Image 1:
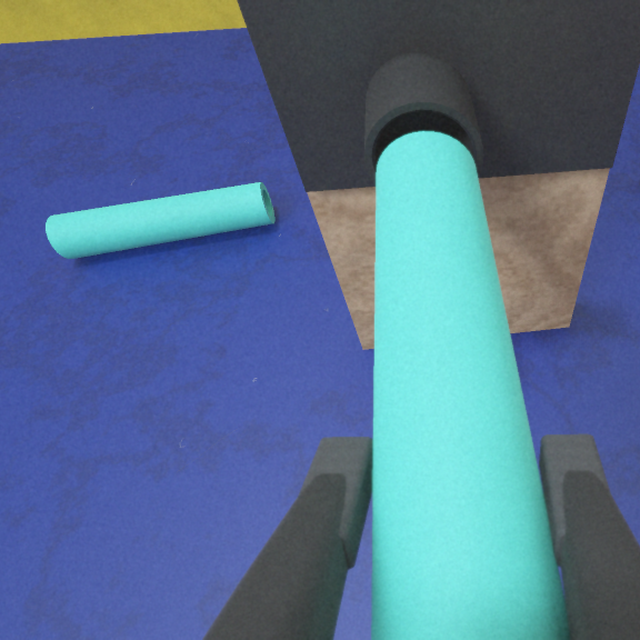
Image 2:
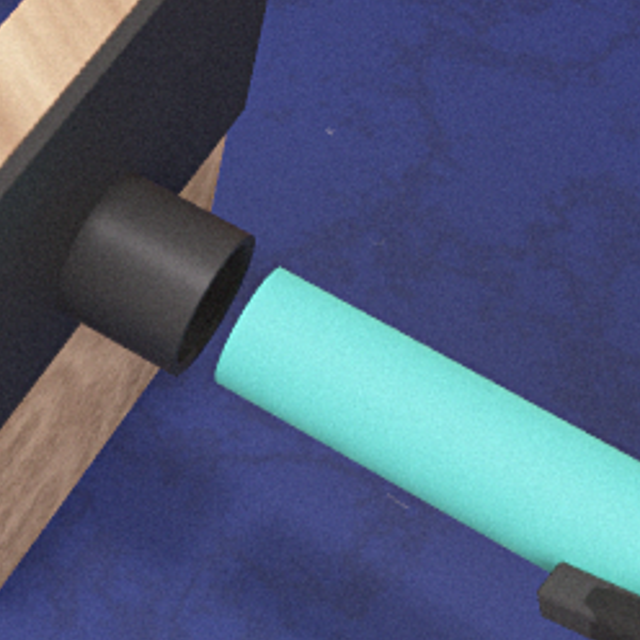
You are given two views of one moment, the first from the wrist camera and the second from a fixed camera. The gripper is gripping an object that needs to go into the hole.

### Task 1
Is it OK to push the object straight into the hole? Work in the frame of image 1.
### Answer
Yes. It's lined up and straight, so guide it straight in.
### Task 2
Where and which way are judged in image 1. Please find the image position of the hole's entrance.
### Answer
(425, 159)
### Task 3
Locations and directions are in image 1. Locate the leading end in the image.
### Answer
(427, 177)
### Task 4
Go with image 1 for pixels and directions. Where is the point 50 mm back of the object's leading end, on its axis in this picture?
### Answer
(442, 333)
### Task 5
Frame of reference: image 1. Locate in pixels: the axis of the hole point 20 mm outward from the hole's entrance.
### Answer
(430, 207)
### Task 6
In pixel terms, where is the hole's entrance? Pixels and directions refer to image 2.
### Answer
(214, 306)
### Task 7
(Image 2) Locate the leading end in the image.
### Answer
(249, 325)
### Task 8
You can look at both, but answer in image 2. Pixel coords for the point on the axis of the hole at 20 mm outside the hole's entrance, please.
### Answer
(304, 355)
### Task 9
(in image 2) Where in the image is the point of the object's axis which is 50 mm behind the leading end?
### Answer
(483, 455)
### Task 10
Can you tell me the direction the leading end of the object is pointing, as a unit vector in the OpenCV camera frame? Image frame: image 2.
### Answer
[-0.81, -0.48, 0.33]
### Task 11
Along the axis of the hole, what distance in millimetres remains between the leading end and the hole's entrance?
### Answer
8 mm
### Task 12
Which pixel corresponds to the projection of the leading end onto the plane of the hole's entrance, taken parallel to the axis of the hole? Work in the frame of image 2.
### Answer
(214, 305)
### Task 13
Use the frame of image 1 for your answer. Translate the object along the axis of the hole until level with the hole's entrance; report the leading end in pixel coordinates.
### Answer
(425, 159)
